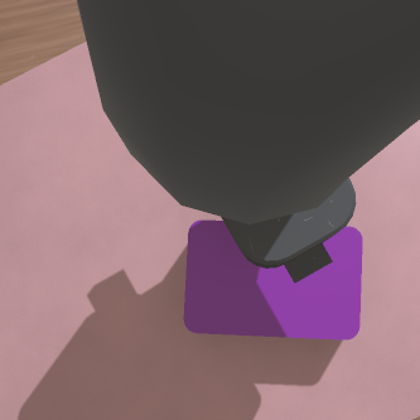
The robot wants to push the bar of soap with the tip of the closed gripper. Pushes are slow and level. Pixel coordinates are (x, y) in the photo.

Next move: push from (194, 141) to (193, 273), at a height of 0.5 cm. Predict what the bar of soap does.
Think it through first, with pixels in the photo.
In the photo, it goes mostly down.
The center of mass is at (273, 279).
The push's line passes left of the center of mass.
Pushing down, left of the center of mass, turns it counterclockwise.
Answer: It slides, and turns counterclockwise by about 25° (seen from above).
